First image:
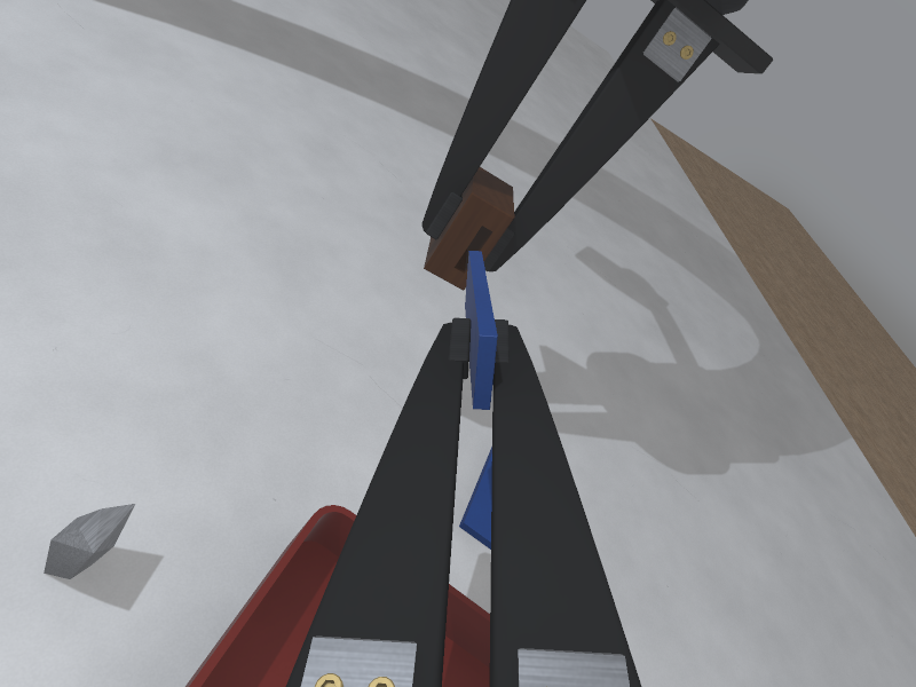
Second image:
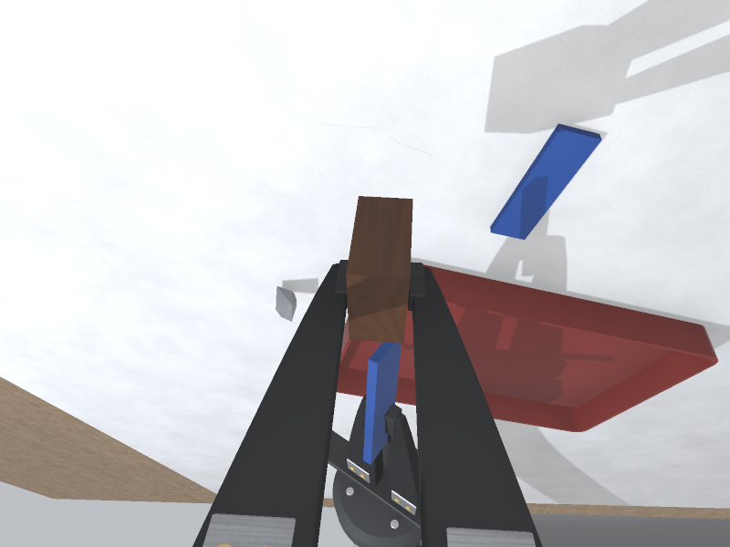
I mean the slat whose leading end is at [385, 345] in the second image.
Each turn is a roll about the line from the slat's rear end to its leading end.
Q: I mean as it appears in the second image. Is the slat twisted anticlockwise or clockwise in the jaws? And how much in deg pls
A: anticlockwise, 2°

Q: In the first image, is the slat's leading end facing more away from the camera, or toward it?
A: away
